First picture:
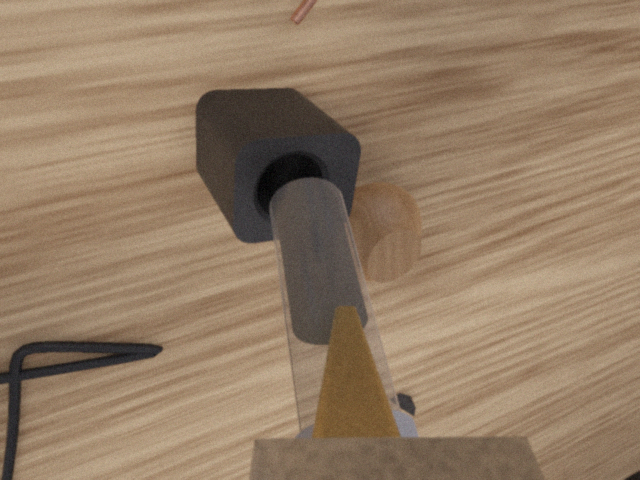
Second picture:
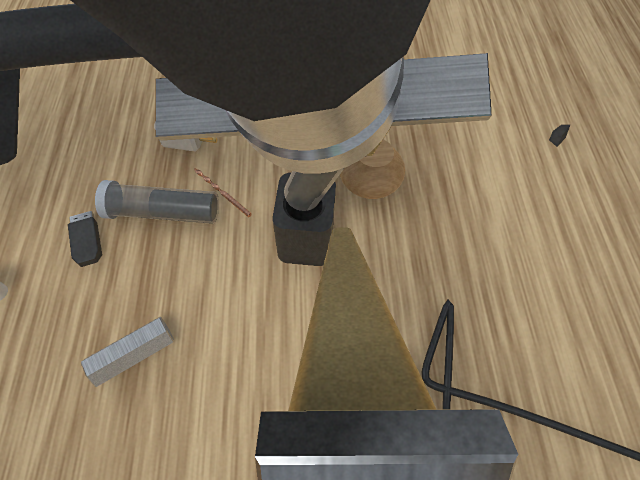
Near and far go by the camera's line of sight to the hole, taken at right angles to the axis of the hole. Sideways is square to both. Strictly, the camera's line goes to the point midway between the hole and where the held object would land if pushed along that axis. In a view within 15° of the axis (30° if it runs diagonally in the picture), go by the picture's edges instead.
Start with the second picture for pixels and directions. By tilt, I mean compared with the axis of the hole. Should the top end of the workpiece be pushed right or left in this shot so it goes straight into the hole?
Left.

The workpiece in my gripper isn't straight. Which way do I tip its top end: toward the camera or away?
Away from the camera.

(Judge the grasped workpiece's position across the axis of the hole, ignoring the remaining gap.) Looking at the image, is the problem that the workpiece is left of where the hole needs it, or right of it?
It's left of it.

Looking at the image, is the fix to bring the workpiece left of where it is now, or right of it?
The fix is to bring it right.

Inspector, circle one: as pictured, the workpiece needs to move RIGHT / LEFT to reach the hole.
Right
